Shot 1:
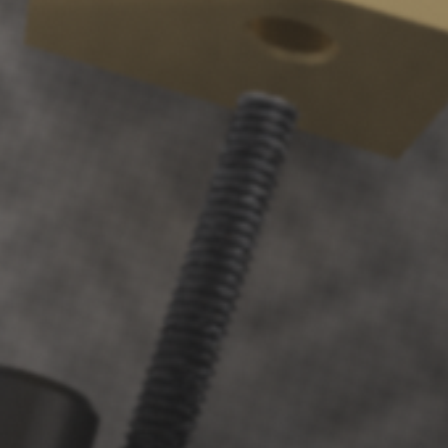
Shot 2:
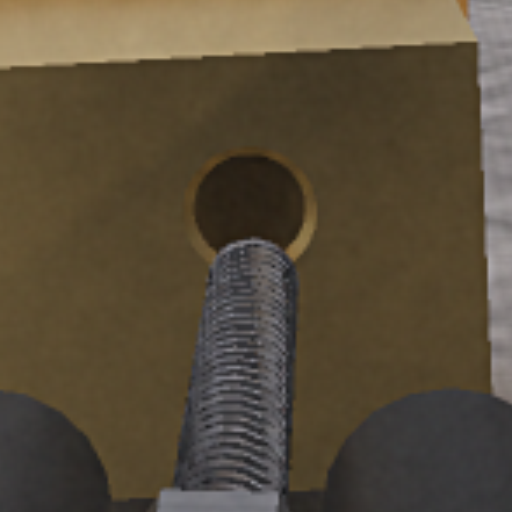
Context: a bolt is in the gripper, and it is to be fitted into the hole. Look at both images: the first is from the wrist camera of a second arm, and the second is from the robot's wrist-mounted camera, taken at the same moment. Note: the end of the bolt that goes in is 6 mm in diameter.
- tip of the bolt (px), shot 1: (270, 103)
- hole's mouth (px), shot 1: (289, 40)
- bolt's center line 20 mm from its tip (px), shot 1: (203, 302)
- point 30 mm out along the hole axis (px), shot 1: (206, 344)
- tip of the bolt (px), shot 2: (253, 279)
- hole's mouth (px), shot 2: (249, 211)
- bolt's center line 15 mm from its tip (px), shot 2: (242, 380)
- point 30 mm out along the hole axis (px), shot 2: (247, 379)
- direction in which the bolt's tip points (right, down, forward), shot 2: [0.06, -0.22, 0.97]
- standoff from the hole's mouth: 5.5 mm
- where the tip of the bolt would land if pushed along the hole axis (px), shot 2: (253, 253)
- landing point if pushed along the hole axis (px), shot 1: (284, 53)
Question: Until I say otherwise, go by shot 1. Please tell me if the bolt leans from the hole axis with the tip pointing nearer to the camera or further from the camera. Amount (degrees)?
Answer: 3.3 deg nearer
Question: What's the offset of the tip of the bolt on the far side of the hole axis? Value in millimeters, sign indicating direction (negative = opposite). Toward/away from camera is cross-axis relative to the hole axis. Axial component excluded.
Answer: 2.9
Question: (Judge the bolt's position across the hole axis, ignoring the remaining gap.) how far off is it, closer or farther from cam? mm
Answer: farther, 2.9 mm
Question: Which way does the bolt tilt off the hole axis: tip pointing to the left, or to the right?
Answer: right
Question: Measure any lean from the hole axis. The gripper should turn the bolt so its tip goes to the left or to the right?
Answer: So the tip goes to the left.
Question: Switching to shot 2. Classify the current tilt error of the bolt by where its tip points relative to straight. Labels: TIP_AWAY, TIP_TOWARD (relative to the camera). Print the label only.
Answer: TIP_TOWARD
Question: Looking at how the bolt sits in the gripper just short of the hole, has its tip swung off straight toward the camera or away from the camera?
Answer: Its tip has swung 3.7° toward the camera.
